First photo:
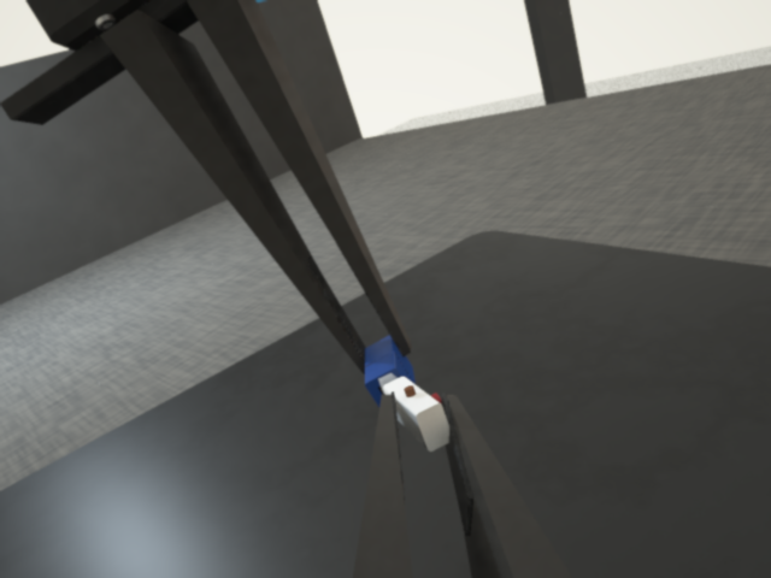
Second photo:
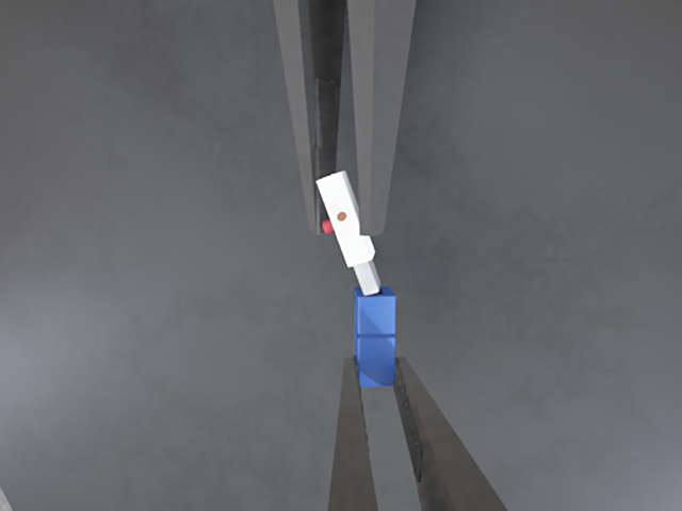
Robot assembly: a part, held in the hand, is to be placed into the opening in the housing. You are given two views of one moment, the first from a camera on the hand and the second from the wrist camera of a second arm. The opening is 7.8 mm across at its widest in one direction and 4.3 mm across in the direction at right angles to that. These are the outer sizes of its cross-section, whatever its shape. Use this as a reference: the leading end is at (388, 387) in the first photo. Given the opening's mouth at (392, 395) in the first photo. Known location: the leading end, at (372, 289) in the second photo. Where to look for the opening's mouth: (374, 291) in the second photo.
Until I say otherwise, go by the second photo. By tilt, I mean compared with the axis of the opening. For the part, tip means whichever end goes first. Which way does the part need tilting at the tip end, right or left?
Left

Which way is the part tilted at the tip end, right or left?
Right

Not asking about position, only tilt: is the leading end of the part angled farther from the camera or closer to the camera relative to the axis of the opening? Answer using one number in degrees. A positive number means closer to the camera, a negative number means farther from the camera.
-3

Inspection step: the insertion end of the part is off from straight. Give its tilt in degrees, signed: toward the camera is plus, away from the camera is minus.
-3°

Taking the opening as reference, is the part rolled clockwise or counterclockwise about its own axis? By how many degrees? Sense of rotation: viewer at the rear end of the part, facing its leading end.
clockwise, 11 degrees

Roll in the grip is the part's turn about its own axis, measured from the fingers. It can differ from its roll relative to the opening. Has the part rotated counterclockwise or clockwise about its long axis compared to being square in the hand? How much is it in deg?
counterclockwise, 22 degrees

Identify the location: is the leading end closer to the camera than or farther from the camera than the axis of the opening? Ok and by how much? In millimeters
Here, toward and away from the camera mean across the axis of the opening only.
closer, 2.8 mm

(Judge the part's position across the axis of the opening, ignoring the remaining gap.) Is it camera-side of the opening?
Yes.
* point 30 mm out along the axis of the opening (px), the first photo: (397, 461)
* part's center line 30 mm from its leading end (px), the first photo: (432, 425)
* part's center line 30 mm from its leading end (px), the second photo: (332, 179)
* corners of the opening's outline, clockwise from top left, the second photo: (364, 288), (380, 288), (384, 294), (367, 294)
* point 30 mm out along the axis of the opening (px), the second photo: (374, 176)
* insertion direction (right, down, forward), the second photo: [0.01, 0.99, 0.13]
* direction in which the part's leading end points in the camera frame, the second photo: [0.35, 0.93, 0.16]
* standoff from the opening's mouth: 1.1 mm
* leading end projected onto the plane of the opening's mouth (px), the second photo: (372, 293)
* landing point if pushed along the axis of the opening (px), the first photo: (388, 386)

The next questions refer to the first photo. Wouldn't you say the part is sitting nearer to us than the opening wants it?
Yes

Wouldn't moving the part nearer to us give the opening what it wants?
No

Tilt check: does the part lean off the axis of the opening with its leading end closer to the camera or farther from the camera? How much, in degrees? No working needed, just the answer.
farther, 10 degrees

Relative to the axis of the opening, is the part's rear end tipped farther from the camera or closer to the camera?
closer
